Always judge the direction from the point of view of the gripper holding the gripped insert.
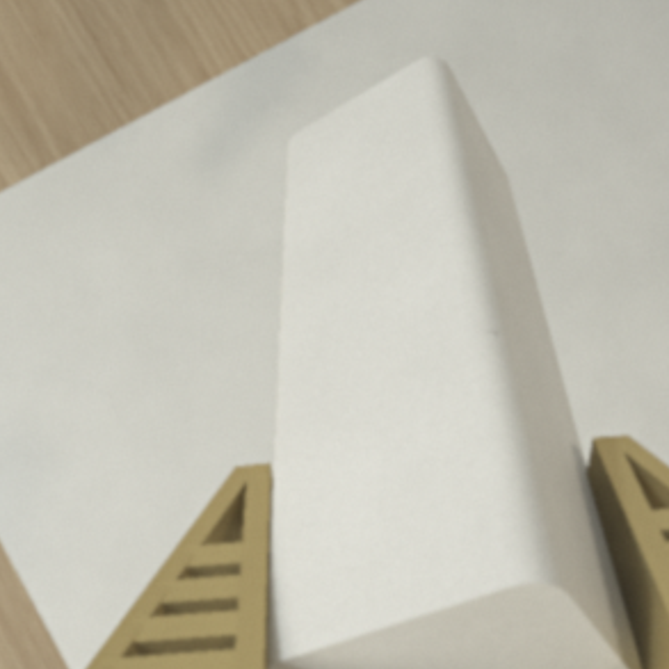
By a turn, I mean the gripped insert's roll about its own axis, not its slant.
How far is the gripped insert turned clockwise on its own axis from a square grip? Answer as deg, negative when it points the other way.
-28
